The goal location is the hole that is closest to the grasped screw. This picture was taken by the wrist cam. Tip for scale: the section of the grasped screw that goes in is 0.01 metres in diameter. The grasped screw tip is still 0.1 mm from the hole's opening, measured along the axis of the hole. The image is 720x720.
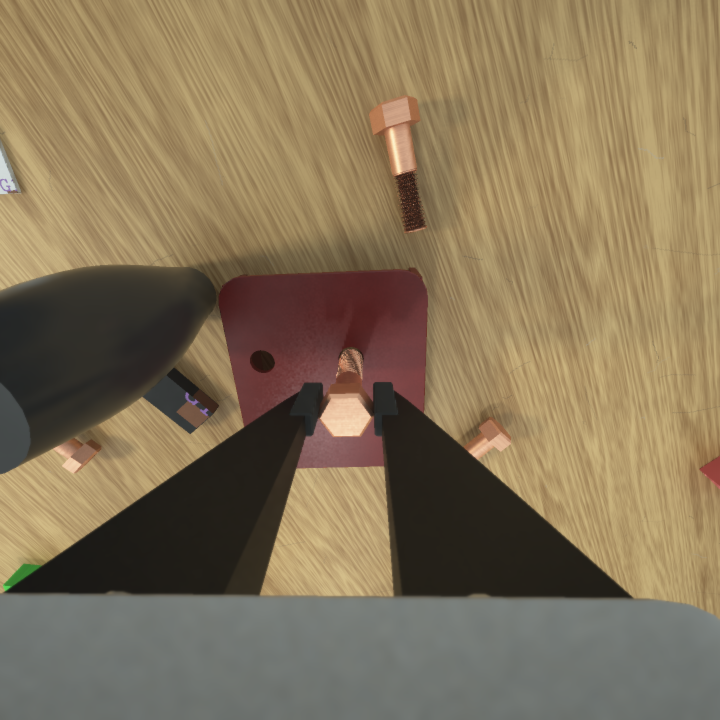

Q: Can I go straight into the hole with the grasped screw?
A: Yes. It's lined up and straight, so guide it straight in.
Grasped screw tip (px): x=351, y=359
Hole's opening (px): x=351, y=358
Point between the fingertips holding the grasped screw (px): x=348, y=391
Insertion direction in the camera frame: [0.02, -0.40, 0.92]
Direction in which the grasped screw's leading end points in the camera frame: [0.02, -0.40, 0.92]
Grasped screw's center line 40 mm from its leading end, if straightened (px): x=346, y=409
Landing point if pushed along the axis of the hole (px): x=351, y=359
